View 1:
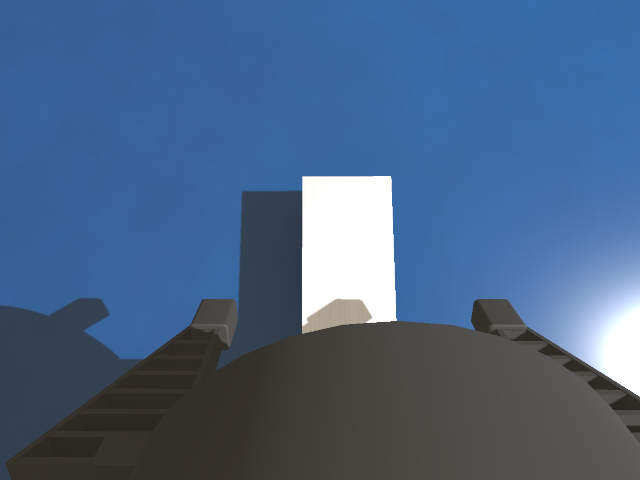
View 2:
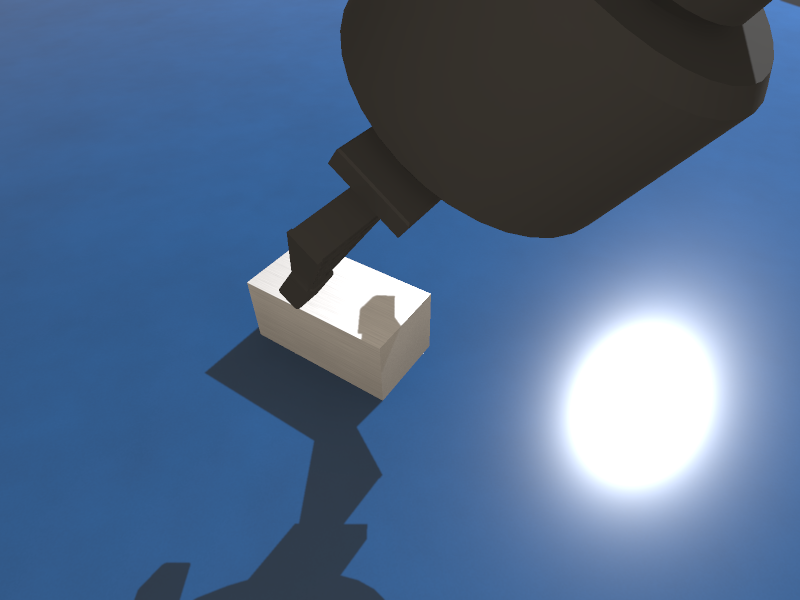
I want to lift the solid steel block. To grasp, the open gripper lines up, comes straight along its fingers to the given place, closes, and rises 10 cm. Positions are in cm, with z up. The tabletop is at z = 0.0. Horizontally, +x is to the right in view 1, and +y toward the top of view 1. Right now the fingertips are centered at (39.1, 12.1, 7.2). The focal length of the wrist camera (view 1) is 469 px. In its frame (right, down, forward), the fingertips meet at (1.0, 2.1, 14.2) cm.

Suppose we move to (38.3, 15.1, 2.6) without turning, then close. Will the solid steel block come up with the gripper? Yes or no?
Yes

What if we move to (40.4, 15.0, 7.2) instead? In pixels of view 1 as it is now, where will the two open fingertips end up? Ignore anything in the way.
(282, 217) and (507, 218)

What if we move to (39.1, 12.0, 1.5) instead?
(261, 321) and (429, 321)
